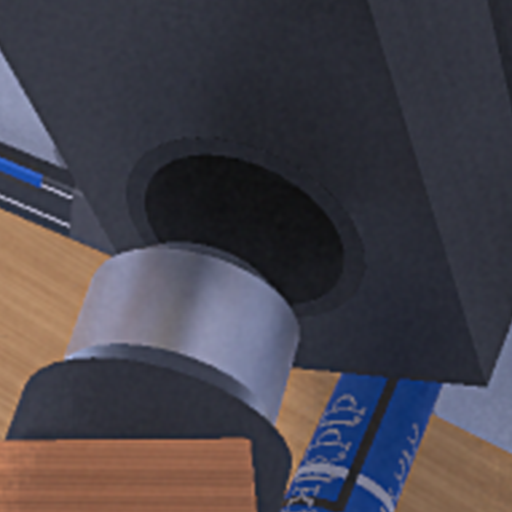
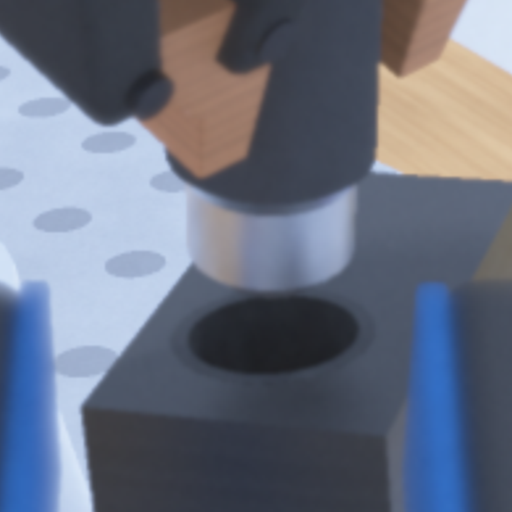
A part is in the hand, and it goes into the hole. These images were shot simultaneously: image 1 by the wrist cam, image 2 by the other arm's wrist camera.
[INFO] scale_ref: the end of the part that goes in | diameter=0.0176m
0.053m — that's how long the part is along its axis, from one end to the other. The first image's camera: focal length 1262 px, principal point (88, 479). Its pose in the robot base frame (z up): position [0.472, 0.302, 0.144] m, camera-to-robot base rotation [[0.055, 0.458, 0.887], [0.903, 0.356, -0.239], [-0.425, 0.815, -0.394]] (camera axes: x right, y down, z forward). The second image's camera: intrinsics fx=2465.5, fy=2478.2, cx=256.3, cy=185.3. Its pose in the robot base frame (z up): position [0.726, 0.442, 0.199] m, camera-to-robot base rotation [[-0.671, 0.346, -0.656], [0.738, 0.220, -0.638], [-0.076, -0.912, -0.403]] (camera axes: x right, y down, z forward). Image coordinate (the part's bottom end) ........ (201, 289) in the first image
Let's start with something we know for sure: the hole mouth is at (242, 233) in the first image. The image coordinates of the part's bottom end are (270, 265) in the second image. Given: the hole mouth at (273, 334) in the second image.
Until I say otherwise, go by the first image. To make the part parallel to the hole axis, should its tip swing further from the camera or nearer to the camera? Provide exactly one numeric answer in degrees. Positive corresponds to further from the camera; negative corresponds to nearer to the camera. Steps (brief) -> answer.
If it were straight, the part would be seen about 57° from end-on
It's seen about 57° from end-on
Its rear end leans 57 - 57 = 0°
Answer: 0

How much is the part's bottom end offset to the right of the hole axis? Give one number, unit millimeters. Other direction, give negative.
-0.9

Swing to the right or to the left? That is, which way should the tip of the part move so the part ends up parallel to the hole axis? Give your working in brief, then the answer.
Tip at (201, 289)
10 mm back along its center line: (169, 391)
If it were straight, that would be at (152, 384)
The difference has a component of 18.2 px to the right
At about 12.61 px/mm, that's 18.2 / 12.61 = 1.4 mm
Its rear end leans asin(1.4 / 10) = 8° that way, so its tip points to the left
Answer: right

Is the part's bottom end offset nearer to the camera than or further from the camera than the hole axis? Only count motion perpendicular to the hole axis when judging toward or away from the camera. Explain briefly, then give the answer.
The first image: tip at (201, 289), hole at (242, 233)
The second image: tip at (270, 265), hole at (273, 334)
Let g be the gap along the axis, d the offset away from the first image's camera, and s the offset to the right in the first image
s ≈ -0.9 mm
In the first image it looks 5.4 mm out along the axis: 0.81 g + 0.59 d = 5.4
In the second image it looks 7.2 mm out along the axis: 0.89 g - 0.24 d - 0.39 s = 7.2
Solving: g = 7.4 mm, d = -1.0 mm
Answer: nearer
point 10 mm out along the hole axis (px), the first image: (196, 323)
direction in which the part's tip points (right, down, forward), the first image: [0.29, -0.87, 0.39]
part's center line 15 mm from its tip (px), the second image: (271, 141)
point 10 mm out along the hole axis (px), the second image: (266, 248)
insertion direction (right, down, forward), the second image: [0.08, 0.91, 0.40]
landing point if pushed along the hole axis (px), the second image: (275, 328)
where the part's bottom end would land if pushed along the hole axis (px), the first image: (235, 223)

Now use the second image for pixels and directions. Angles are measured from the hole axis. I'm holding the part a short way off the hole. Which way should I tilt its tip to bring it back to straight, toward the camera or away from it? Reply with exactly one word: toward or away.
toward

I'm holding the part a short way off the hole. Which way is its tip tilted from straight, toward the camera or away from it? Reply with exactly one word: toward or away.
away
